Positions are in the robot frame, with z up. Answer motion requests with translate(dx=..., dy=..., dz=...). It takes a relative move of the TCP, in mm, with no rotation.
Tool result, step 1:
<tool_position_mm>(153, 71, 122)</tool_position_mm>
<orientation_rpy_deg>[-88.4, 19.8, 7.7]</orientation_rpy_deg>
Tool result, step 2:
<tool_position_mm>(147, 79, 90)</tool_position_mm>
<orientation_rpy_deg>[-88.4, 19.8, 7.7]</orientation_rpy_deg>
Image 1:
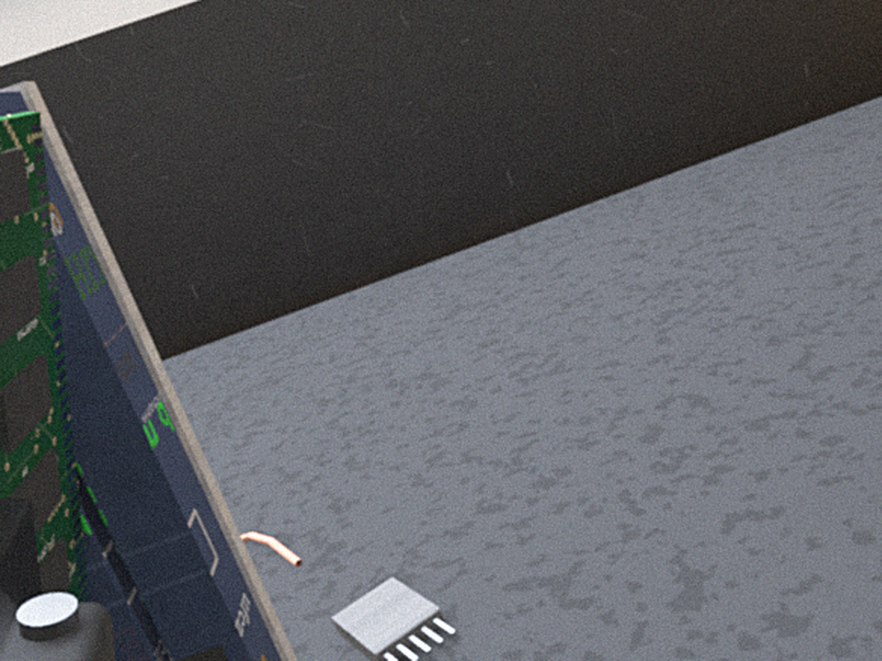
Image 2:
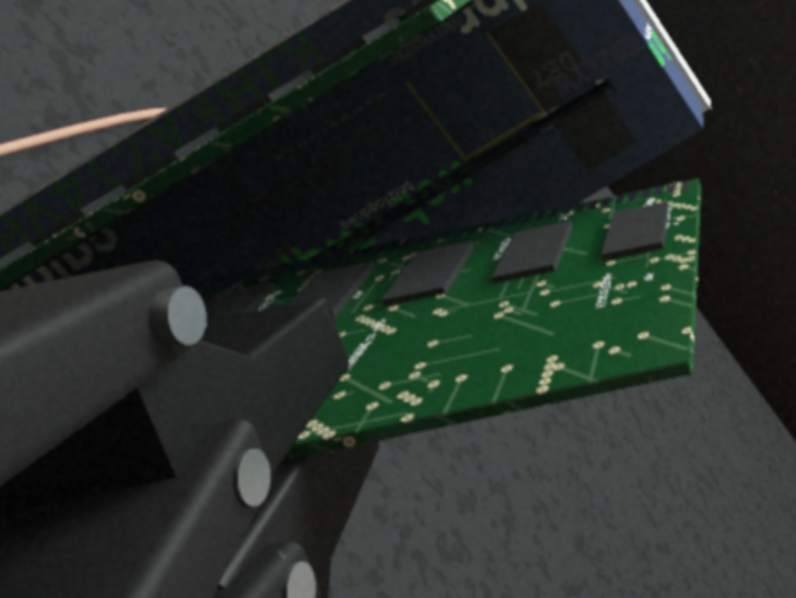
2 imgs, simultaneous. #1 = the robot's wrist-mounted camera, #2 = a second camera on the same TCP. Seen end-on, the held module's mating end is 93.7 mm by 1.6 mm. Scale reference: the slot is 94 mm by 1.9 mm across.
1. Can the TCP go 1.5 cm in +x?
translate(dx=15, dy=0, dz=0)
